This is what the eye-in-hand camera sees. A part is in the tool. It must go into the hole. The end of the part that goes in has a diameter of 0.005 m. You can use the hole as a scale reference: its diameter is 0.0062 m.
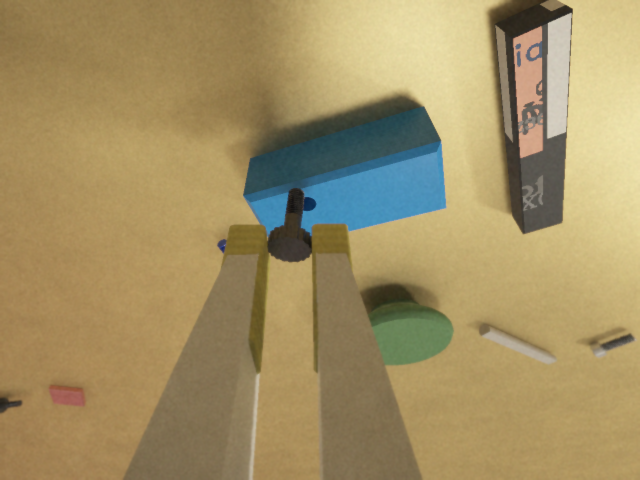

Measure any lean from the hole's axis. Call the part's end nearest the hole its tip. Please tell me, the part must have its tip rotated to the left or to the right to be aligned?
To the left.

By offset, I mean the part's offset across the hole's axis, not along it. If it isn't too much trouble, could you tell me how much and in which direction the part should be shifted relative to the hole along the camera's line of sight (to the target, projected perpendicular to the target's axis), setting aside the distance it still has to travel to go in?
10.3 mm away from the camera

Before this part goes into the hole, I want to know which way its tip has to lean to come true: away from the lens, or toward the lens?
Away from the lens

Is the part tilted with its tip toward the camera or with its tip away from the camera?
It's tilted 8.3° with its tip toward the camera.

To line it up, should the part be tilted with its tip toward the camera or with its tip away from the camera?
Tilt it 8.3° with its tip away from the camera.

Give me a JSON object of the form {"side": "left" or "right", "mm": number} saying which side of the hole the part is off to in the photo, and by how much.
{"side": "left", "mm": 3.3}
